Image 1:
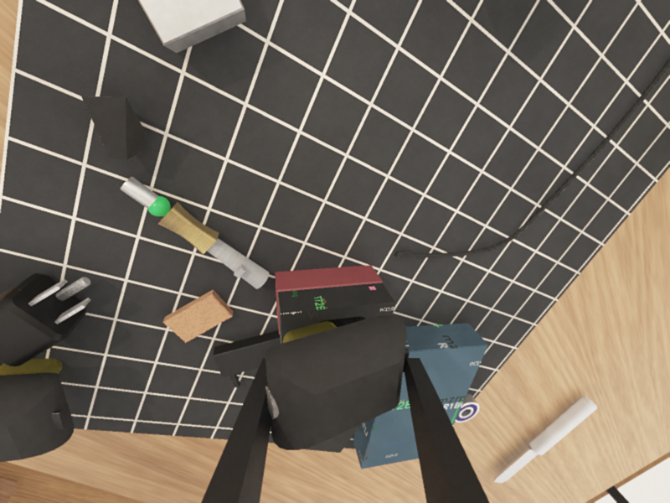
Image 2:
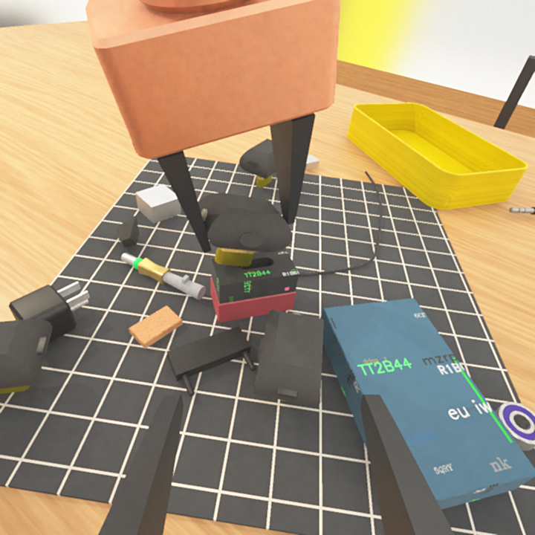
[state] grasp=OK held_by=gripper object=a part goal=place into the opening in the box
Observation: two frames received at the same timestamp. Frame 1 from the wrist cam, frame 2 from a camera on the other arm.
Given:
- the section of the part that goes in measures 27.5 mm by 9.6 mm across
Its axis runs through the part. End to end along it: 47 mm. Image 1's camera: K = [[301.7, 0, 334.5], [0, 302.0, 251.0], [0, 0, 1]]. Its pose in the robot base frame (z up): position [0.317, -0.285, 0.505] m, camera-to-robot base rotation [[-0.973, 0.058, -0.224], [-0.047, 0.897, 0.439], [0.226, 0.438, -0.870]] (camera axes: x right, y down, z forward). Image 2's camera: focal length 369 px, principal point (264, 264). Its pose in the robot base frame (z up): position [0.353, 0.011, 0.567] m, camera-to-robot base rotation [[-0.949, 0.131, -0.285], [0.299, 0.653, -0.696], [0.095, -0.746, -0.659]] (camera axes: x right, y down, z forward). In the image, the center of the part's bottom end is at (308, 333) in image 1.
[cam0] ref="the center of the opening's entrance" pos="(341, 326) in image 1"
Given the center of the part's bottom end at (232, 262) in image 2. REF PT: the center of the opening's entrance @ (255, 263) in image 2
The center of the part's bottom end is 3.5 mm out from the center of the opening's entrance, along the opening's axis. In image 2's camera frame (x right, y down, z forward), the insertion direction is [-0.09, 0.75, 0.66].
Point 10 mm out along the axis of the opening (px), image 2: (256, 252)
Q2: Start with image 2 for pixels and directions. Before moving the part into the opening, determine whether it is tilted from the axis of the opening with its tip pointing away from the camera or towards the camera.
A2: Towards
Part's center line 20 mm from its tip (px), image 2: (239, 238)
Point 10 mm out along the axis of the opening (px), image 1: (346, 339)
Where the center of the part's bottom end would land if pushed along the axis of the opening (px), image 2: (232, 265)
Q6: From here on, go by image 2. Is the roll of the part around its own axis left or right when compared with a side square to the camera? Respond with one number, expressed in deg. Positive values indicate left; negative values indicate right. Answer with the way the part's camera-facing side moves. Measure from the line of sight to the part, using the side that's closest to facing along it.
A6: -23
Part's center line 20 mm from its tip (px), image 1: (326, 357)
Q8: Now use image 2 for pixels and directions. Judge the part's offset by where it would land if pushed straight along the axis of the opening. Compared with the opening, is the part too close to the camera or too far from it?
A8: Too close
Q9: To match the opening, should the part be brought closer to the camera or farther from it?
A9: Farther
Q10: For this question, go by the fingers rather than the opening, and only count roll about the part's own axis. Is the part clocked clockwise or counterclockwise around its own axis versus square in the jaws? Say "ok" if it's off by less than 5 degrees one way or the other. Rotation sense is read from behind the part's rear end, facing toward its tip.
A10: ok
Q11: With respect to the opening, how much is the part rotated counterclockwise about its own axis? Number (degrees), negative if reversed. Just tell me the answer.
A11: -1
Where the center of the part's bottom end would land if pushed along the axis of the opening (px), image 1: (307, 329)
